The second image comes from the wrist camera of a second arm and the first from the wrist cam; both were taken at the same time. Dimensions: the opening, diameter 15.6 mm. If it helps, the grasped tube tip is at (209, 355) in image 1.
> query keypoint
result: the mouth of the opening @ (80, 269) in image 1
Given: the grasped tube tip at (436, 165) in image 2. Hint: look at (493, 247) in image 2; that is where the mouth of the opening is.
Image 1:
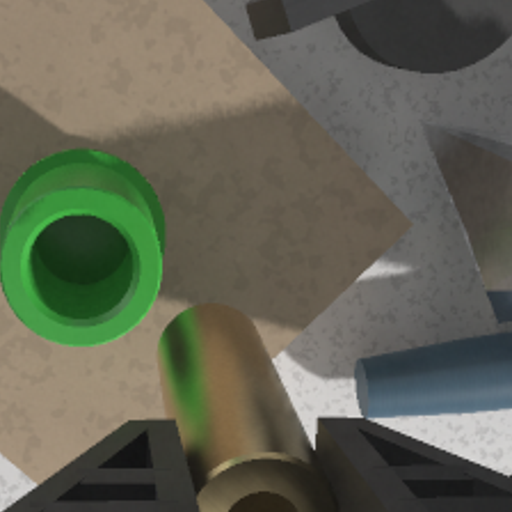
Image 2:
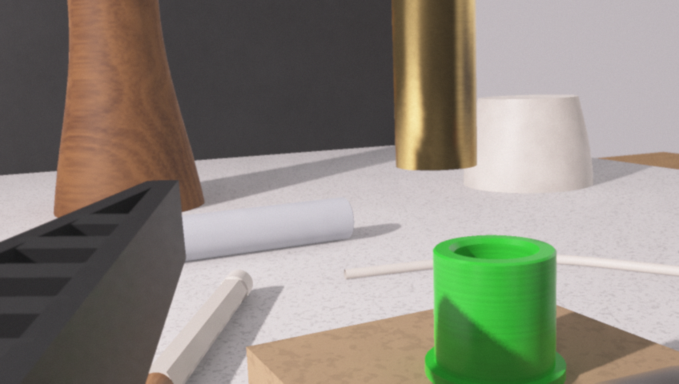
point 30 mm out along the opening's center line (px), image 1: (77, 327)
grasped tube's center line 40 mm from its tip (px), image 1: (248, 481)
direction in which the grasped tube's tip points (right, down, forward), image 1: [0.00, -0.38, 0.93]
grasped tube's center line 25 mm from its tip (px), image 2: (433, 18)
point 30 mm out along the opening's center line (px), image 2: (493, 94)
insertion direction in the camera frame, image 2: [0.04, 0.99, 0.16]
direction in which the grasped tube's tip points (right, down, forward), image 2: [0.04, 0.99, 0.16]
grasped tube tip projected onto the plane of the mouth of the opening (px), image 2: (437, 268)
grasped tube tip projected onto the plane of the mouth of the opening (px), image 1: (197, 316)
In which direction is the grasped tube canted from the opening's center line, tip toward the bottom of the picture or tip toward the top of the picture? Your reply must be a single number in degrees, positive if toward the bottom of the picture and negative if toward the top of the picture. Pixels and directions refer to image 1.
0
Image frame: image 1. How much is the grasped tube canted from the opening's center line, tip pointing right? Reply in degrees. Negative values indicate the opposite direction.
0
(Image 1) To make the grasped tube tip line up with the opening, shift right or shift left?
left
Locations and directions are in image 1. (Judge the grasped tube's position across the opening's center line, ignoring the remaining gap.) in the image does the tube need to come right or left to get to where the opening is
left
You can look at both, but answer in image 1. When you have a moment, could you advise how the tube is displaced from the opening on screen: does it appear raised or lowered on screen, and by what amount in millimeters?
Lowered, 7.2 mm
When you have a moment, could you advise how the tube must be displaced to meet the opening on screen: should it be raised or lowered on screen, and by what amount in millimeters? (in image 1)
Raised, 7.2 mm
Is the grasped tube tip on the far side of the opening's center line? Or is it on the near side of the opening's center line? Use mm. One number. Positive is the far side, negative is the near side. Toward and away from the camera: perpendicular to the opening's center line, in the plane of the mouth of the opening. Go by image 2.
-15.6
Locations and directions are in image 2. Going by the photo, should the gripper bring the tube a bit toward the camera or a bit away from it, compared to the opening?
A bit away from the camera, 15.6 mm.
